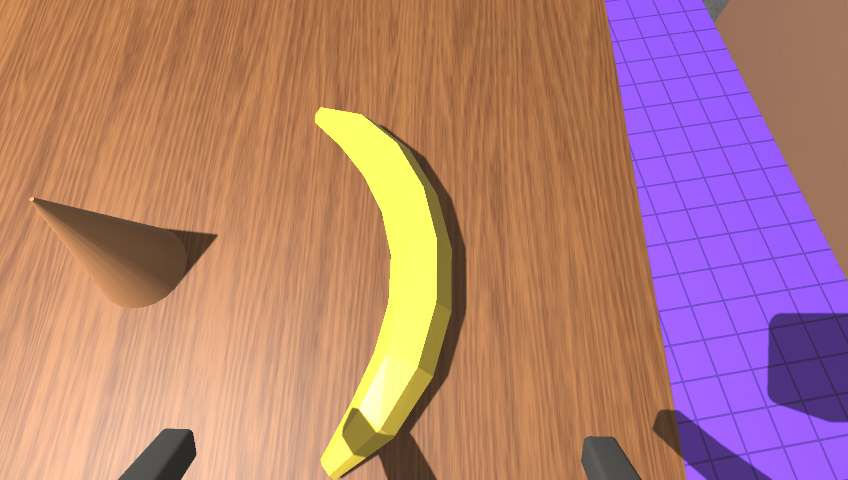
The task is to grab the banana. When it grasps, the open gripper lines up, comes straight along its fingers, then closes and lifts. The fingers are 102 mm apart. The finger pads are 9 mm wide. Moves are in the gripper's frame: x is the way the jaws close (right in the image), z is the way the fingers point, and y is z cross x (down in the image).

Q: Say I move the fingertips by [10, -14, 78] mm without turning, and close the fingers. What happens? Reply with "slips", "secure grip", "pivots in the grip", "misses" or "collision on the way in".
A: misses

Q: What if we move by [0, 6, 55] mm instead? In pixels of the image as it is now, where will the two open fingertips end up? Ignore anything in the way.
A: [264, 353] and [536, 358]
